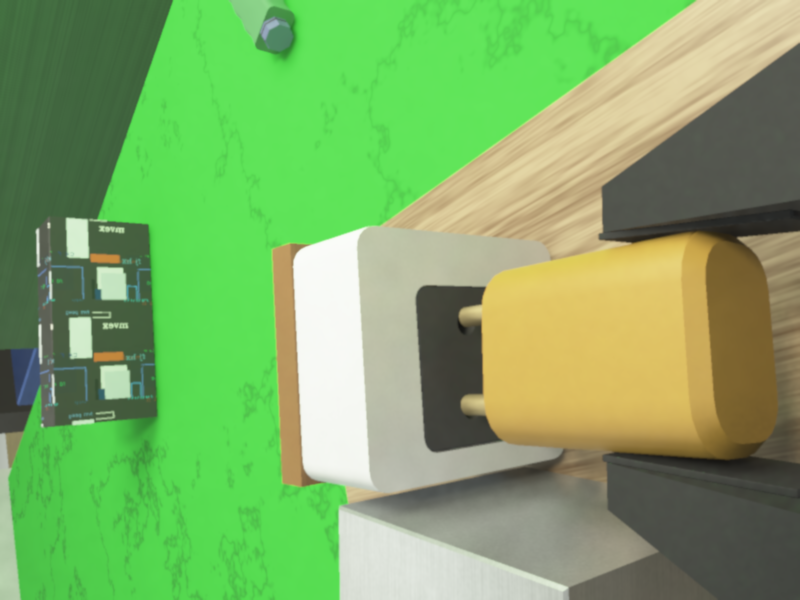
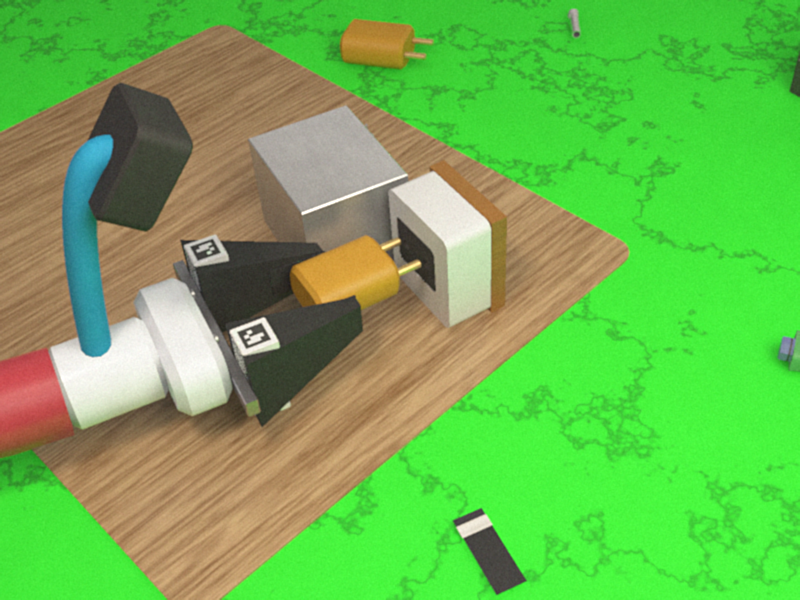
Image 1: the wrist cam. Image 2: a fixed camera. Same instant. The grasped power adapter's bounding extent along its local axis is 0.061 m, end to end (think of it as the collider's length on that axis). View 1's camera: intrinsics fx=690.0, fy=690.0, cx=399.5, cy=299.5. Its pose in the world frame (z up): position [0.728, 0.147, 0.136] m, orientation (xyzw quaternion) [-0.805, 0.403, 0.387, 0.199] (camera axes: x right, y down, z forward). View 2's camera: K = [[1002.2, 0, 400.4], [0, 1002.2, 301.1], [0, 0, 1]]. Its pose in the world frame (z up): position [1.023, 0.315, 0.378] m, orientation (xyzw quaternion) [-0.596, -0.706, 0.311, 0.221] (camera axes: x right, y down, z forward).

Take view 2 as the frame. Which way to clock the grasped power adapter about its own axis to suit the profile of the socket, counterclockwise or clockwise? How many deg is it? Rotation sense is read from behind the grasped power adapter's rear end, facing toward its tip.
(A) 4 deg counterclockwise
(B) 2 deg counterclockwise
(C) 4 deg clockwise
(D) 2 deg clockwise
A

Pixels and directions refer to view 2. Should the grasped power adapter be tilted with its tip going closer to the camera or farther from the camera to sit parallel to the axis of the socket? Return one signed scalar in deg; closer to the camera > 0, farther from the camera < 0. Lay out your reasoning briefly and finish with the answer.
If it were straight, the grasped power adapter would be seen about 69° from end-on
It's seen about 67° from end-on
Its rear end leans 69 - 67 = 2° closer to the camera, so its tip points farther from the camera
Answer: 2

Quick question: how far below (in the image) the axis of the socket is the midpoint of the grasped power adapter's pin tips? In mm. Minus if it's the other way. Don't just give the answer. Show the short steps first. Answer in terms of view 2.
Tip at (409, 251), socket at (416, 254)
Gap along the axis ≈ 4.5 mm
Pushed straight in, it lands at (416, 248)
Its miss has a component of 5.4 px up in the image
Scale that way ≈ 1.94 px/mm
Offset = 5.4 / 1.94 = 2.8 mm
Answer: -2.8

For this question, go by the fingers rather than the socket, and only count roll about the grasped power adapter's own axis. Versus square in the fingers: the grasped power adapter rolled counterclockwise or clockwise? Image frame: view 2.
clockwise

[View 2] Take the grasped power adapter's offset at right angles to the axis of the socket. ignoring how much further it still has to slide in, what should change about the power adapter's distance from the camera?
make it farther

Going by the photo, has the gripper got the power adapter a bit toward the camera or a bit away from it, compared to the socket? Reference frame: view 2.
A bit toward the camera, 4.5 mm.
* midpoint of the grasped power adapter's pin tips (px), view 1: (465, 360)
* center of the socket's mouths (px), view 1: (469, 365)
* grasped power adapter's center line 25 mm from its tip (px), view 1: (554, 354)
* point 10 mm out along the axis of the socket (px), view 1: (501, 363)
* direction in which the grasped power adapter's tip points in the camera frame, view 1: [-0.59, 0.12, 0.80]
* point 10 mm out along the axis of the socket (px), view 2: (399, 262)
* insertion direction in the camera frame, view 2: [0.85, -0.41, 0.34]
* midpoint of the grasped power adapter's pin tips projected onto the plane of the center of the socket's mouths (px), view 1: (451, 361)
